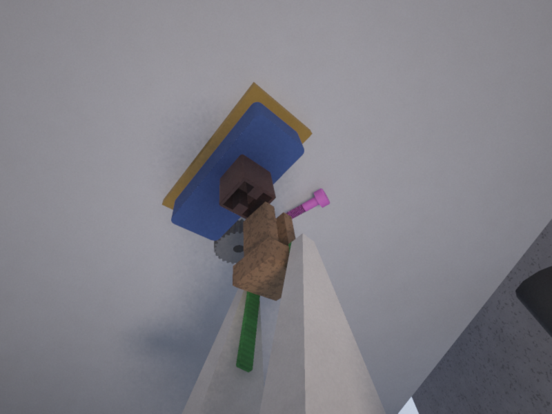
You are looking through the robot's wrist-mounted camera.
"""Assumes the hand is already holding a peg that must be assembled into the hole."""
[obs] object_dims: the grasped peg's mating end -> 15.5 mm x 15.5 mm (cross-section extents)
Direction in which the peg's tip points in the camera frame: [-0.10, -0.69, 0.71]
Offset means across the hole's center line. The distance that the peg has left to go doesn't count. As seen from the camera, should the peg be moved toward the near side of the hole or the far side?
near
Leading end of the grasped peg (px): x=267, y=219
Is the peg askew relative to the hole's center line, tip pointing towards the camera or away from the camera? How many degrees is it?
Towards, 3 degrees
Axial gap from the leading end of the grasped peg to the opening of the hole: 6 mm
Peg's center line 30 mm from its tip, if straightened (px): x=276, y=274
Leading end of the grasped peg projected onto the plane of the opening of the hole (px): x=265, y=210
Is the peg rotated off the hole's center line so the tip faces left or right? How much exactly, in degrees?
Right, 2 degrees
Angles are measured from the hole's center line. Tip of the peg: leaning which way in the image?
Right
